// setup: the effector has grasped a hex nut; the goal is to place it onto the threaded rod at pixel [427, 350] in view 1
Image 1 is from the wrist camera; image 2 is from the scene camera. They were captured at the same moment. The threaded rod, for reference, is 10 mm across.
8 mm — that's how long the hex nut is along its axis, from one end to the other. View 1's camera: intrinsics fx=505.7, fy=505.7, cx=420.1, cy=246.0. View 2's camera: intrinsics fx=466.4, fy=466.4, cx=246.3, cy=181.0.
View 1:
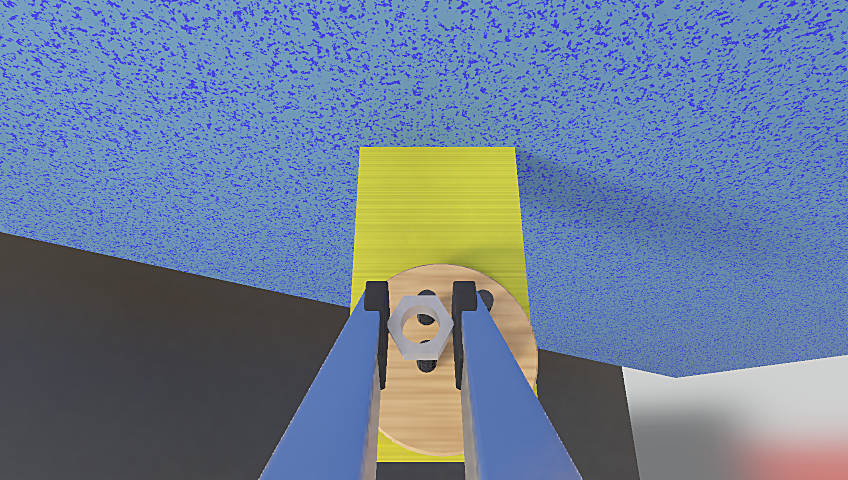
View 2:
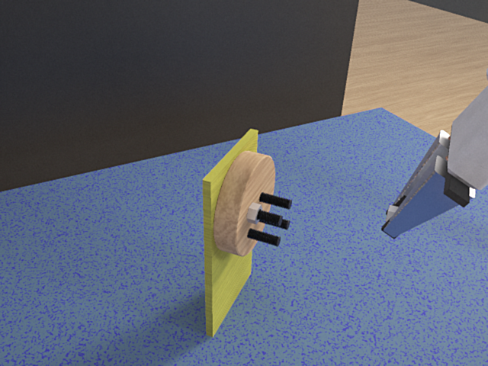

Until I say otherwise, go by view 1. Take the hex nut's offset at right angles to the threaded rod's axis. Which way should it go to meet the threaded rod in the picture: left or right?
Right
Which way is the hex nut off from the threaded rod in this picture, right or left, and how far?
Left, 2.8 mm
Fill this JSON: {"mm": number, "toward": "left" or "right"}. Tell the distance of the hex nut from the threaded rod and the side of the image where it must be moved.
{"mm": 2.8, "toward": "right"}
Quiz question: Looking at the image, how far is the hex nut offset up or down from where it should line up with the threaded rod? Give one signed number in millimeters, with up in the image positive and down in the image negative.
-13.4 mm
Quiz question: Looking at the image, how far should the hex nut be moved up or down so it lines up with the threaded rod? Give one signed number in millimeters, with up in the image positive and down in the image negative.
+13.4 mm
